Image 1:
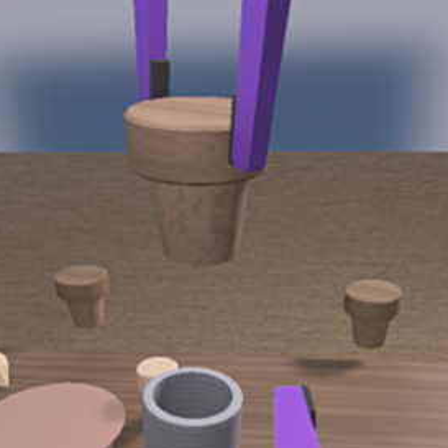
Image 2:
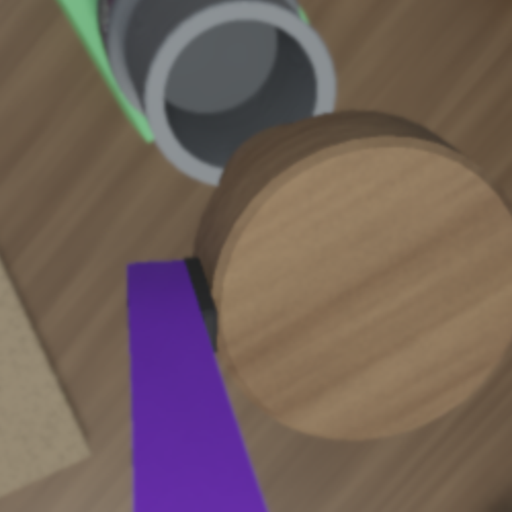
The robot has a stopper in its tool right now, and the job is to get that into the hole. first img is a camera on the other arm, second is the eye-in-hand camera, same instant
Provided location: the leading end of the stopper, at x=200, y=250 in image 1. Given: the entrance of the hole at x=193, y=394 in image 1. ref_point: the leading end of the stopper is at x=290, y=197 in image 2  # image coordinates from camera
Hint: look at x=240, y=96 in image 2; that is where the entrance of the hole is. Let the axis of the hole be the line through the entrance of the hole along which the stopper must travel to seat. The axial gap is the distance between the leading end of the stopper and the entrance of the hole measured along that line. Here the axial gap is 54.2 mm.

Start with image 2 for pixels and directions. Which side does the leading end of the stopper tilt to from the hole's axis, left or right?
left
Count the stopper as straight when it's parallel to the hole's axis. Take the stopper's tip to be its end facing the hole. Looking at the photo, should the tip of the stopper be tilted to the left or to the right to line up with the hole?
To the right.
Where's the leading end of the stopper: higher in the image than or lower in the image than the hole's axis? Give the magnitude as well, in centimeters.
lower, 0.01 cm
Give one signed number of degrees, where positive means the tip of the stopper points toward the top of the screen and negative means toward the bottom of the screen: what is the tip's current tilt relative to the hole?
-2
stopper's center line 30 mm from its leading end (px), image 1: x=198, y=146
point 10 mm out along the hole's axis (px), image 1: x=193, y=370
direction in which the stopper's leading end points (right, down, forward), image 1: [-0.02, 0.83, 0.56]
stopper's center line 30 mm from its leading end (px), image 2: x=351, y=269
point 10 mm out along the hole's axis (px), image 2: x=250, y=111
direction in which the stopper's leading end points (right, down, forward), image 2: [-0.10, -0.34, 0.93]
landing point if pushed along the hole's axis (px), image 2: x=229, y=97
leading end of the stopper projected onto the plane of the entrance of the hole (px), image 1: x=196, y=397
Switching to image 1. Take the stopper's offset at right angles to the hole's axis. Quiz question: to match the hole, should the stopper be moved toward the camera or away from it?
Away from it
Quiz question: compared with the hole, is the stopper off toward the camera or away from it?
Toward it
